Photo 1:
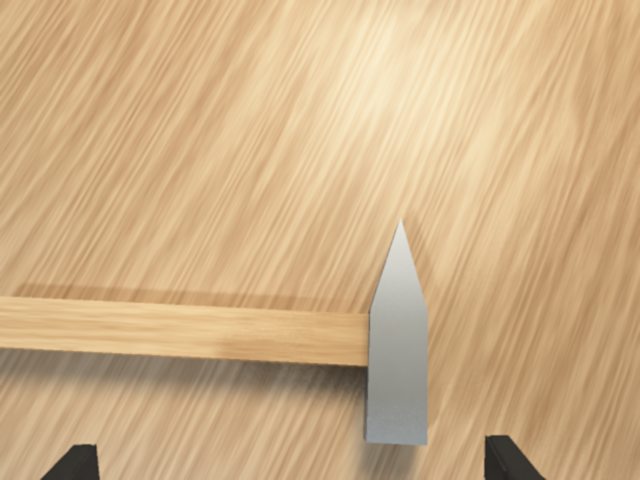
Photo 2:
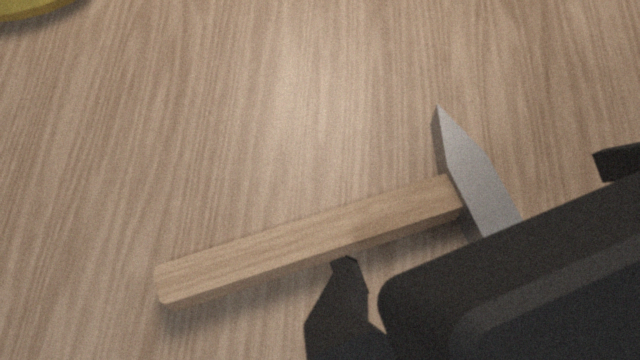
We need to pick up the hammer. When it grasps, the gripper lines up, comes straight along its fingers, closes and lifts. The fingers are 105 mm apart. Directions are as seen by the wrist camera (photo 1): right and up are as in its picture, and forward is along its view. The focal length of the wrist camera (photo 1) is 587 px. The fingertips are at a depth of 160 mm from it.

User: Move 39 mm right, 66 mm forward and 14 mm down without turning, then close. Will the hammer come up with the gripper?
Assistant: Yes.

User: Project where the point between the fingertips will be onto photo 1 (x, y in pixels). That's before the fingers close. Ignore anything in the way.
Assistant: [400, 431]

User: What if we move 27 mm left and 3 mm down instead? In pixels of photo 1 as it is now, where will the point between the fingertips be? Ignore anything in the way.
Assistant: [190, 470]

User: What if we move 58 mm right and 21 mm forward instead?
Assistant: [480, 434]

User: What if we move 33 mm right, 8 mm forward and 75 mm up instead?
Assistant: [406, 187]
